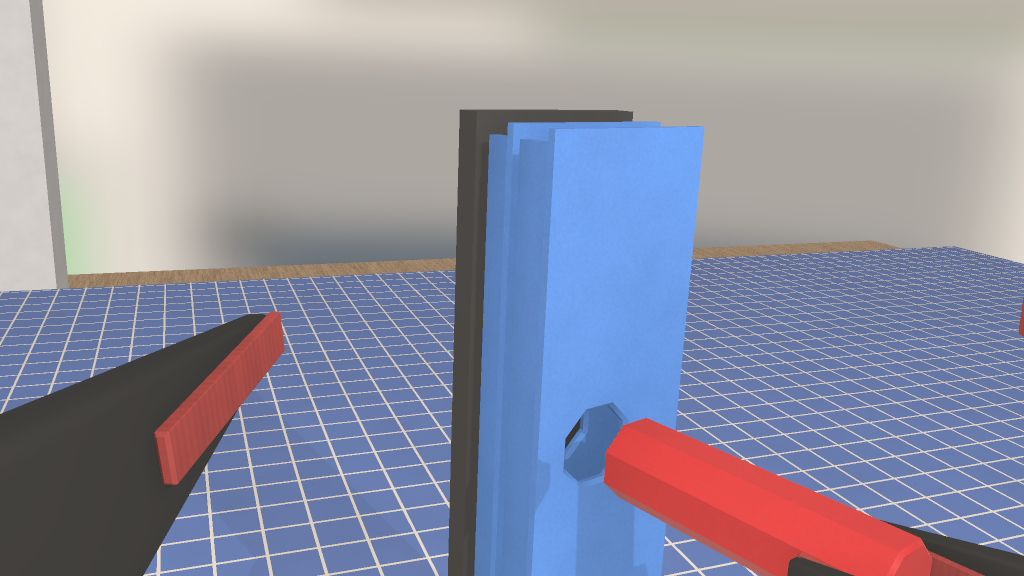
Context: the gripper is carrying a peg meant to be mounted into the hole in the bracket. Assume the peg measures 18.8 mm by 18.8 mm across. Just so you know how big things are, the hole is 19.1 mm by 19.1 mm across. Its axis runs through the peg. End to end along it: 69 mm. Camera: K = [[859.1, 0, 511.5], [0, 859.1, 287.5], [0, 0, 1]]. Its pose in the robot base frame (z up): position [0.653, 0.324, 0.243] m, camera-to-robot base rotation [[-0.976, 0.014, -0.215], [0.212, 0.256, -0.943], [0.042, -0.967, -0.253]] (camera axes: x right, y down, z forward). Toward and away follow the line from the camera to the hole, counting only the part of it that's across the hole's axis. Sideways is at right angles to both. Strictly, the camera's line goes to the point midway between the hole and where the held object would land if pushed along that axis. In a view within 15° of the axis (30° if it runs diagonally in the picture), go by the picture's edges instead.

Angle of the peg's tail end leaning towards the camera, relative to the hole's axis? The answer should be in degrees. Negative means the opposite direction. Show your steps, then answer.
Tip at (630, 456)
50 mm back along its center line: (813, 547)
If it were straight, that would be at (809, 551)
The difference has a component of 2.4 px farther from the camera
At about 2.44 px/mm, that's 2.4 / 2.44 = 1.0 mm
Its tail end leans asin(1.0 / 50) = 1° that way, so its tip points closer to the camera
Final answer: -1

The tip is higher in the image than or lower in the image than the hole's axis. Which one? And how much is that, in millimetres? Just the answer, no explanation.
1.5 mm higher

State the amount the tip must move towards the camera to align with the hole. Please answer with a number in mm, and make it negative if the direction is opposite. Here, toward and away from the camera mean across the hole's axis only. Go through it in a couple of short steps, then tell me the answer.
Tip at (630, 456), hole at (596, 445)
Gap along the axis ≈ 7.5 mm
Pushed straight in, it lands at (608, 445)
Its miss has a component of 10.4 px farther from the camera
Scale that way ≈ 2.65 px/mm
Offset = 10.4 / 2.65 = 3.9 mm
Final answer: 3.9

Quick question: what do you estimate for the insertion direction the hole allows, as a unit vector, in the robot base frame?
[0.42, -0.91, 0.00]

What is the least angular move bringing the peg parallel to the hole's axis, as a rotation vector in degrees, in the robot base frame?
[0, 0, -2]

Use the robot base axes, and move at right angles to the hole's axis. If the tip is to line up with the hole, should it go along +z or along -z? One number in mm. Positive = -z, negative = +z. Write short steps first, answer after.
Move down in the image ≈ 1.5 mm, along [0.49, 0.23, -0.84]
Move farther from the camera ≈ -3.9 mm, along [-0.76, -0.35, -0.55]
z: 1.5 × -0.84 + -3.9 × -0.55 = 0.9 mm
Final answer: -0.9

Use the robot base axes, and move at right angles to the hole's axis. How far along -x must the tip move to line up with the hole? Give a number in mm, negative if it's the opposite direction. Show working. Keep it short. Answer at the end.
Move down in the image ≈ 1.5 mm, along [0.49, 0.23, -0.84]
Move farther from the camera ≈ -3.9 mm, along [-0.76, -0.35, -0.55]
x: 1.5 × 0.49 + -3.9 × -0.76 = 3.7 mm
Final answer: -3.7
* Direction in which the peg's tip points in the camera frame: [-0.63, -0.21, 0.75]
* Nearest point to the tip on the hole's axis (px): (618, 457)
